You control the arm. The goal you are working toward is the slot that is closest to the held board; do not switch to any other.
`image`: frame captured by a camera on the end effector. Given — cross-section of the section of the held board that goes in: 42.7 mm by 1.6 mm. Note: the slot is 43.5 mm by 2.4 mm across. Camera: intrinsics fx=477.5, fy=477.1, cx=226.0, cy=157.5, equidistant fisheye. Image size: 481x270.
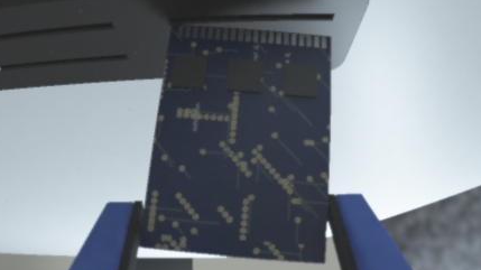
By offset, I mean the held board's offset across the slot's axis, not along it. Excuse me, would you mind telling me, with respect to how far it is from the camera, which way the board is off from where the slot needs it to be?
Too far from the camera
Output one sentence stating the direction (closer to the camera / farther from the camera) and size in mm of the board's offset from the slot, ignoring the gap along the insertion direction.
The board is 1.8 mm farther from the camera.
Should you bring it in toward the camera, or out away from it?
In toward the camera
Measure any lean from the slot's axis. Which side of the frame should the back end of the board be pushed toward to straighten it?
Right
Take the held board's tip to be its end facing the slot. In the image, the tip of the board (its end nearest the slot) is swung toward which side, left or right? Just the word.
right
